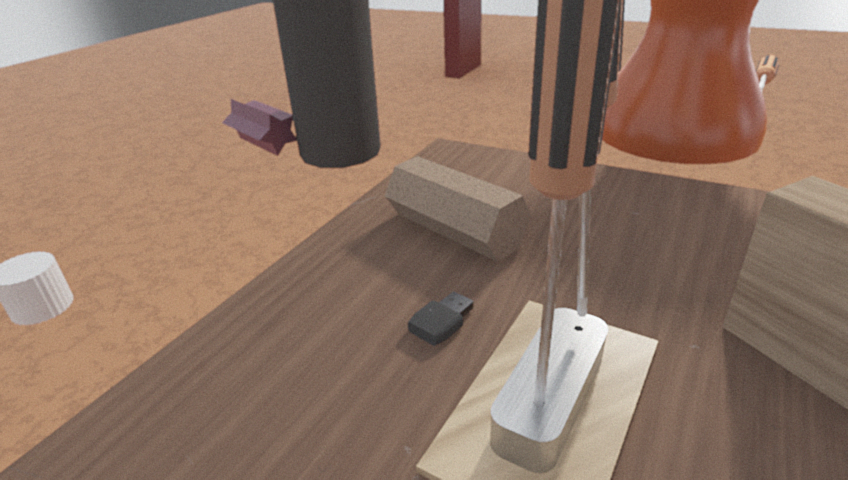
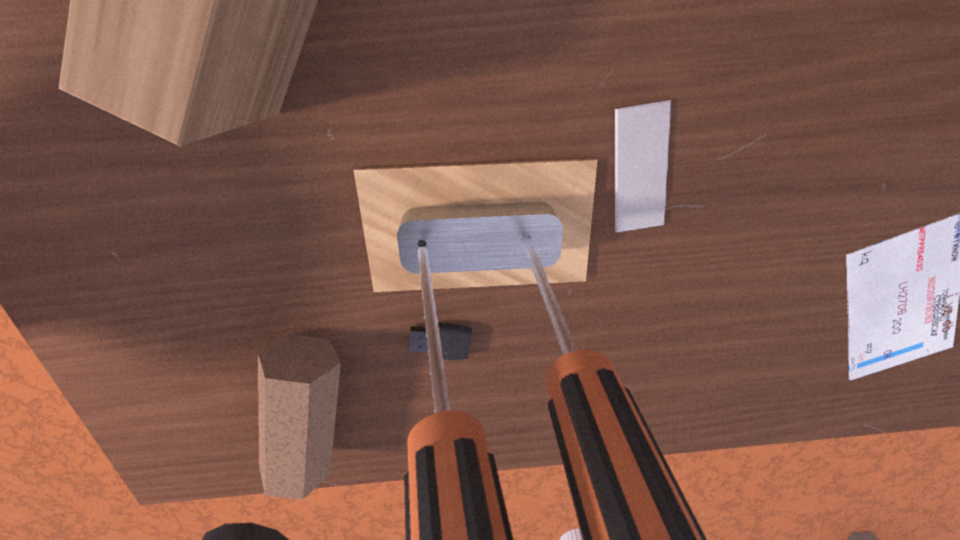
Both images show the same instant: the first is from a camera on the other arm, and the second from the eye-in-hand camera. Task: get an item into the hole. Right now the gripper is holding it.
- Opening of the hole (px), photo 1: (578, 328)
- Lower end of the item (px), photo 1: (582, 314)
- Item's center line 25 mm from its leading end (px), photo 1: (583, 263)
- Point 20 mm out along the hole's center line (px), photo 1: (584, 287)
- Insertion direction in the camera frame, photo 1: [0.05, 0.84, 0.53]
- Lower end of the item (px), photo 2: (422, 250)
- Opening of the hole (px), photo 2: (422, 243)
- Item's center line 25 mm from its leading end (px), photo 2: (426, 284)
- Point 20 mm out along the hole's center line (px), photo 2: (418, 266)
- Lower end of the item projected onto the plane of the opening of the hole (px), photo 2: (423, 242)
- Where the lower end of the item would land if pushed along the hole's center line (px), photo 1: (579, 330)
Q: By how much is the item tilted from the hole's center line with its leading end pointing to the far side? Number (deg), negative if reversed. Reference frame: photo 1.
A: 6
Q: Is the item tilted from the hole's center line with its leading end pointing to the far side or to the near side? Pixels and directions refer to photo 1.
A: Far side
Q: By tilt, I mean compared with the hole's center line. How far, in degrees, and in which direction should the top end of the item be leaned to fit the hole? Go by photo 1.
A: 5° to the right
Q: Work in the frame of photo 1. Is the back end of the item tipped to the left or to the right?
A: left
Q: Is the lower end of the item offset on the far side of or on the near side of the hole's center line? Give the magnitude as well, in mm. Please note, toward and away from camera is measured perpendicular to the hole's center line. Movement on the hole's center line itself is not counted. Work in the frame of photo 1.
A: 1 mm to the near side
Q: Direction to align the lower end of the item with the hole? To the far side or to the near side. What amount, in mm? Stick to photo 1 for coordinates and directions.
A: 1 mm to the far side
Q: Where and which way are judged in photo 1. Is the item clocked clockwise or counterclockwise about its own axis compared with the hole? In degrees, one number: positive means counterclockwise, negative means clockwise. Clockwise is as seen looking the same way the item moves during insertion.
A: -2
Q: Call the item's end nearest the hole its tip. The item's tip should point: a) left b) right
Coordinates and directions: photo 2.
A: b
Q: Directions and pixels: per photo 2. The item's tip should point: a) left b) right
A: b
